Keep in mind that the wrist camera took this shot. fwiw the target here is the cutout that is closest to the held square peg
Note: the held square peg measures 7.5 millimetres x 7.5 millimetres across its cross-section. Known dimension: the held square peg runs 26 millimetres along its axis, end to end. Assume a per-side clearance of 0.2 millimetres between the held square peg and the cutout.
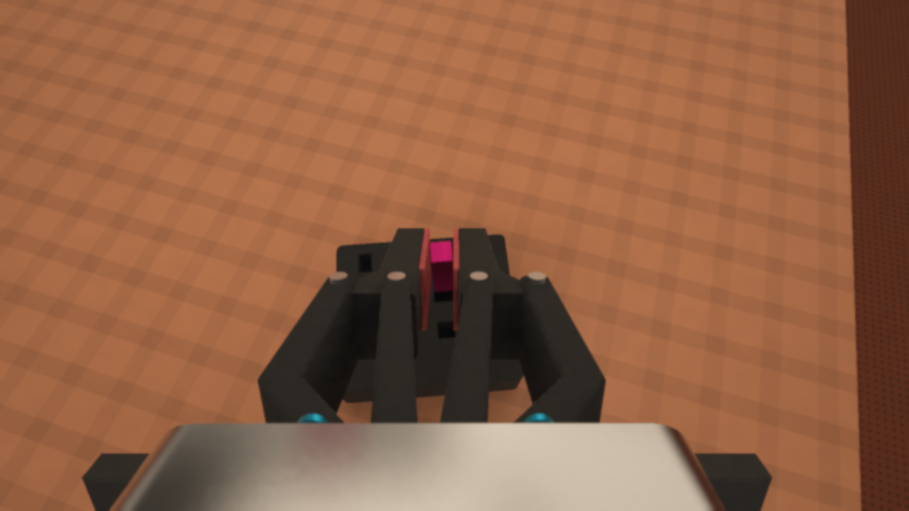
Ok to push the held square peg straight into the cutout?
Yes. It's lined up and straight, so guide it straight in.
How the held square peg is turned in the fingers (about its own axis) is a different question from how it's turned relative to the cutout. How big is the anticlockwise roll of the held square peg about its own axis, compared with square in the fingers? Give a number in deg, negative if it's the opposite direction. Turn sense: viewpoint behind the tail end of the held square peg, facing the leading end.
4.6
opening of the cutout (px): (443, 292)
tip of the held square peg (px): (443, 282)
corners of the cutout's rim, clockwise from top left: (433, 284), (452, 282), (454, 300), (434, 302)
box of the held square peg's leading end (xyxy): [432, 272, 453, 292]
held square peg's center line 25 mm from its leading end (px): (441, 253)
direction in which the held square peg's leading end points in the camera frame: [0.00, 0.43, 0.90]
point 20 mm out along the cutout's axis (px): (442, 271)
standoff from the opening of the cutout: 10 mm
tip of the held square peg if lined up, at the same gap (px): (443, 282)
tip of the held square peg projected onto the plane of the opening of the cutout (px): (443, 292)
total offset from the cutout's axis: 0 mm
